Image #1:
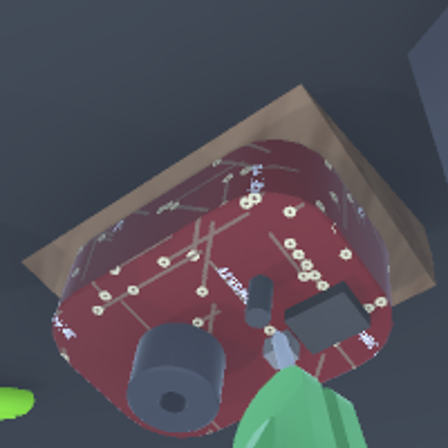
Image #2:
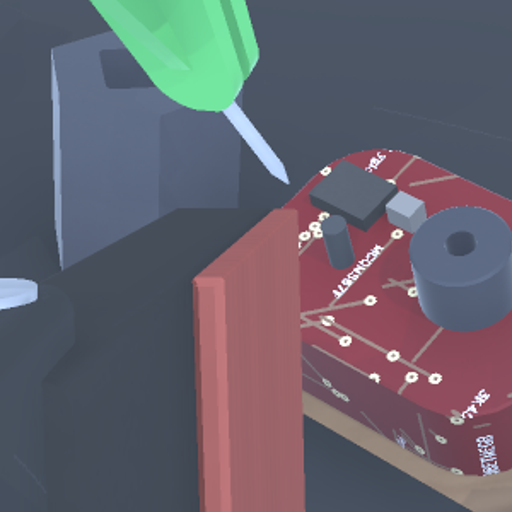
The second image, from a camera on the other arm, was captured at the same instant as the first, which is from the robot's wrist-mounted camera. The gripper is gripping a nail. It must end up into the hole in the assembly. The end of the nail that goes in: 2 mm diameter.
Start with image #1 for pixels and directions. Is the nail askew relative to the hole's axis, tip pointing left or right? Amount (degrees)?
7 deg left

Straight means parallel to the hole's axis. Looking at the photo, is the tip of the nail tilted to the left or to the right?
To the left.

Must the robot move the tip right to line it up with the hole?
No

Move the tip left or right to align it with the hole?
Left

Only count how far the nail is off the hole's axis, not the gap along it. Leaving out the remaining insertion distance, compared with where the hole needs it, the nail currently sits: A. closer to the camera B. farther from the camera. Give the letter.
A

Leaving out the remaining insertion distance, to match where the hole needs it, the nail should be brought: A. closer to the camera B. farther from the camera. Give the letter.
B

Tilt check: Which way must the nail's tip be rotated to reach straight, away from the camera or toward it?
The tip must be rotated 18° toward the camera.
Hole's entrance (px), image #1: [172, 402]
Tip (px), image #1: [276, 330]
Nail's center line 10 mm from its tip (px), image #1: [286, 363]
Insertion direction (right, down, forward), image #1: [0.04, -0.72, 0.69]
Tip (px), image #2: [288, 183]
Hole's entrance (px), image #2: [460, 243]
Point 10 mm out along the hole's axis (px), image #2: [452, 194]
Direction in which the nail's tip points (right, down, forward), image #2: [0.37, 0.69, 0.62]
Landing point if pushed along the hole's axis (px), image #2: [295, 207]
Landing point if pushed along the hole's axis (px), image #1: [278, 307]

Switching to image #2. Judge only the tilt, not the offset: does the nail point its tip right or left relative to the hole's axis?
Right

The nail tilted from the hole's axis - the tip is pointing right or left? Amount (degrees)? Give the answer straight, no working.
18 deg right
